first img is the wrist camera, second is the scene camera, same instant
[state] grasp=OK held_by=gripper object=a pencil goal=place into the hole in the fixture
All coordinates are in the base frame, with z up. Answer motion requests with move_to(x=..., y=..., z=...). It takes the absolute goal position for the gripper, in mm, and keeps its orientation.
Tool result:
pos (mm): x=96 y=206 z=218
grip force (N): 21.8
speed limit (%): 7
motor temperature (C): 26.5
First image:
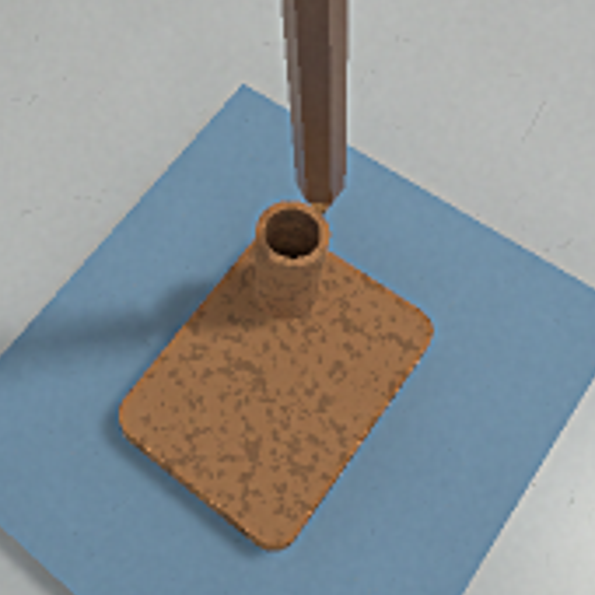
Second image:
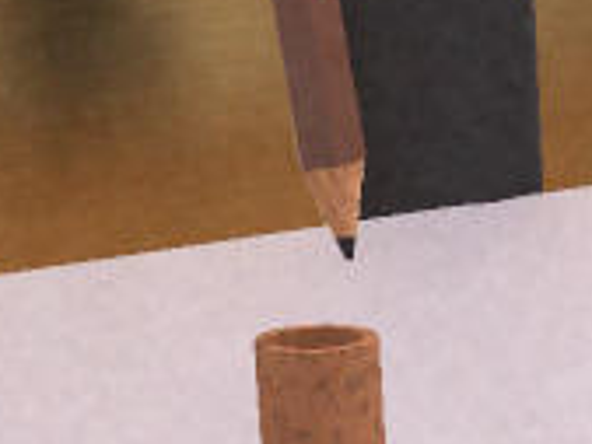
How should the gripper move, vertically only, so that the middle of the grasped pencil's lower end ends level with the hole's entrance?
move_to(x=96, y=206, z=206)
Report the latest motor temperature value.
26.5 C
